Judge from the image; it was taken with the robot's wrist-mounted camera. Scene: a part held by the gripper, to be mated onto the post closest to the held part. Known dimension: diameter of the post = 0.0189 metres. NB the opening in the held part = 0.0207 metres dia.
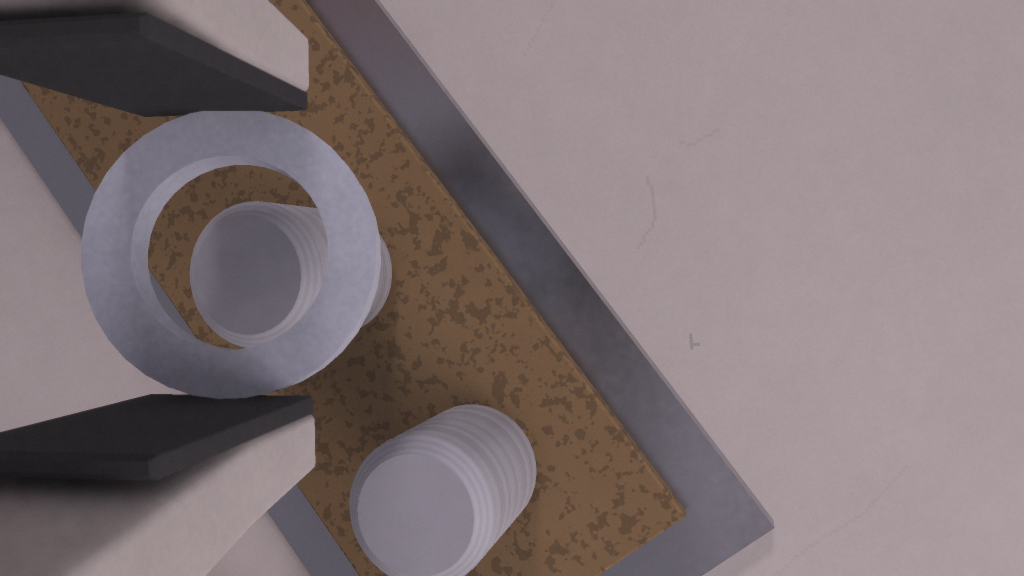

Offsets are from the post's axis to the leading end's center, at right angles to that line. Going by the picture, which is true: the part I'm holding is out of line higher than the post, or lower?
higher
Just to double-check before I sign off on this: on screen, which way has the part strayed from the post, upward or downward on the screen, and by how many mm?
Upward, 2 mm
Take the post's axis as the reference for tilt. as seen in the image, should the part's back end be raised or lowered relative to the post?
it should be lowered.
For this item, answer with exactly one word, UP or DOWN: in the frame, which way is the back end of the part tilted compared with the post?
UP
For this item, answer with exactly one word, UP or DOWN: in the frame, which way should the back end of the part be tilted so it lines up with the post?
DOWN
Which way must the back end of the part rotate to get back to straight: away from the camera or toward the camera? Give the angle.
Away from the camera, 16.4°
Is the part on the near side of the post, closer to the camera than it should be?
Yes
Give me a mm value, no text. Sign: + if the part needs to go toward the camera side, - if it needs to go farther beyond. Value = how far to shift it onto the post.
-6
